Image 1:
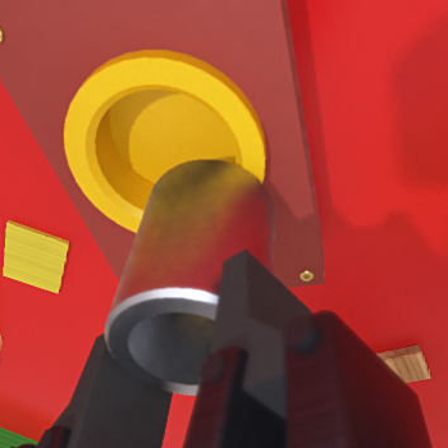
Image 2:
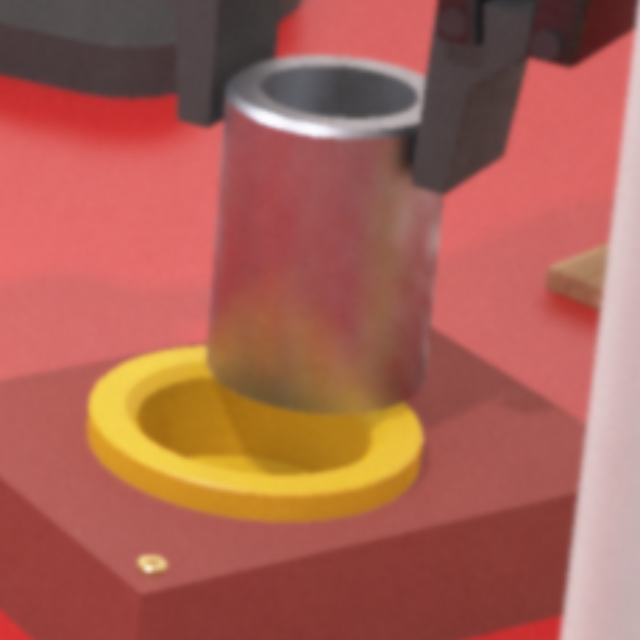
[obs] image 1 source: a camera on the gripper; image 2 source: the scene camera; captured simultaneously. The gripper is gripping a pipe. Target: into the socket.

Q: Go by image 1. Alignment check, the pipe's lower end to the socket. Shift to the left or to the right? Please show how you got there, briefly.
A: Leading end at (210, 216), socket at (163, 164)
Gap along the axis ≈ 1.9 mm
Pushed straight in, it lands at (211, 212)
Its miss has a component of 58.2 px to the right
Scale that way ≈ 3.64 px/mm
Offset = 58.2 / 3.64 = 16.0 mm
Answer: Left
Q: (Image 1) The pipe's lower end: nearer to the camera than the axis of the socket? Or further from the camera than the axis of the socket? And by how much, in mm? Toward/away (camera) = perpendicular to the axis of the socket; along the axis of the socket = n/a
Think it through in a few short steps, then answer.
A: Image 1: leading end at (210, 216), socket at (163, 164)
Image 2: leading end at (315, 366), socket at (255, 415)
Let g be the gap along the axis, d the offset away from image 1's camera, and s the offset to the right in image 1
s ≈ 16.0 mm
In image 1 it looks 8.8 mm out along the axis: 0.56 g + 0.82 d - 0.09 s = 8.8
In image 2 it looks 9.2 mm out along the axis: 0.9 g + 0.06 d + 0.43 s = 9.2
Solving: g = 1.8 mm, d = 11.2 mm
Answer: Further, 11.2 mm
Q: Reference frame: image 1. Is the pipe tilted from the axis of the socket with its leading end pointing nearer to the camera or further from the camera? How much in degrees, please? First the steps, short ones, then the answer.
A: Leading end at (210, 216)
30 mm back along its center line: (197, 291)
If it were straight, that would be at (196, 293)
The difference has a component of 2.0 px nearer to the camera
At about 2.82 px/mm, that's 2.0 / 2.82 = 0.7 mm
Its tail end leans asin(0.7 / 30) = 1° that way, so its leading end points further from the camera
Answer: Further, 1 deg
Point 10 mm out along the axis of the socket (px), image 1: (156, 186)
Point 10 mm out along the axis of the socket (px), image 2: (261, 359)
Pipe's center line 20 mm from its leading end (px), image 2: (325, 255)
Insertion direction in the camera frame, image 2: [-0.05, 0.93, 0.38]
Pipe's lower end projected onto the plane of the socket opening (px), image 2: (314, 377)
